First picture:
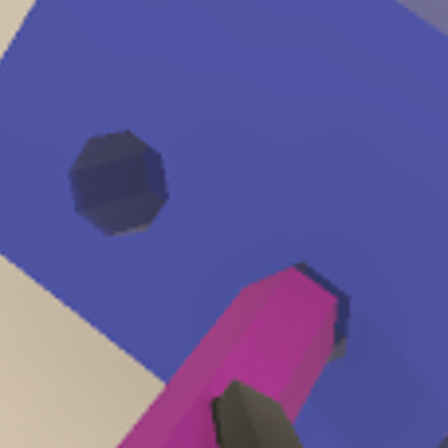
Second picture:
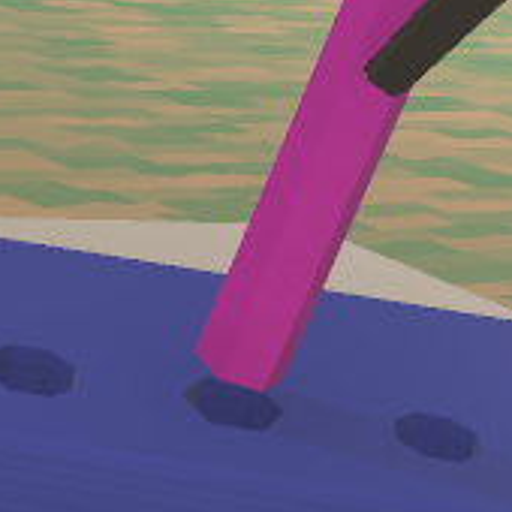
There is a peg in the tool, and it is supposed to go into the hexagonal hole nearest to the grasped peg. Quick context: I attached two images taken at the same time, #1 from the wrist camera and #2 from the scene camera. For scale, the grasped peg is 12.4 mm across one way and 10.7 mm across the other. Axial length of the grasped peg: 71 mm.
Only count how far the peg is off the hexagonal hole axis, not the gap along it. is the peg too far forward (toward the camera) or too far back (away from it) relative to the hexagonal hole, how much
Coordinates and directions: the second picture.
too far back, 1 mm
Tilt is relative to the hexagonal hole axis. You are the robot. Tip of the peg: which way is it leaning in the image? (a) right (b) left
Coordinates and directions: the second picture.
b
